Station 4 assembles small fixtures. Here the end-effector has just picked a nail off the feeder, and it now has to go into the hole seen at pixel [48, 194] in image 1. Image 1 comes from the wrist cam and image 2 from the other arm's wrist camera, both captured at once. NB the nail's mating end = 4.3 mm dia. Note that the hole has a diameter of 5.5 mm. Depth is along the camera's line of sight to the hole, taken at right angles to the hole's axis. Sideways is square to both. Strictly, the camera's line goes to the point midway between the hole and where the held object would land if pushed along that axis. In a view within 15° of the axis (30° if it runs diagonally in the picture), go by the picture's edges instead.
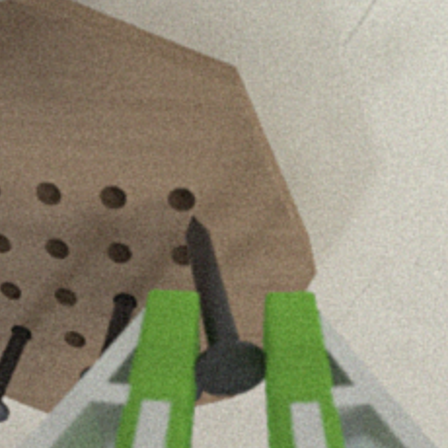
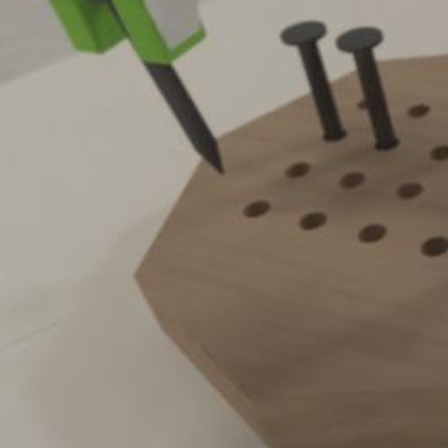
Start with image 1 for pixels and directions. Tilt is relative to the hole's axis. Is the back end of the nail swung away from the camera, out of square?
No

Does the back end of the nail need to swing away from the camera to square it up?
Yes

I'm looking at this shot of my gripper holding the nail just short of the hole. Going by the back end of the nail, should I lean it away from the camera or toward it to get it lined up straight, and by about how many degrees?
Away from the camera, 5°

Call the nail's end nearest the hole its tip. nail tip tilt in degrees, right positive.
-10

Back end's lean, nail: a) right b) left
a

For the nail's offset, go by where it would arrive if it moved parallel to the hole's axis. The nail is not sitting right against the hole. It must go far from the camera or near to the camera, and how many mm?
Far from the camera, by 13 mm.

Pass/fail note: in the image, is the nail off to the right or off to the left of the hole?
Off to the right

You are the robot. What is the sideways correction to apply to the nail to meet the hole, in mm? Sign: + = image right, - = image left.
-27 mm
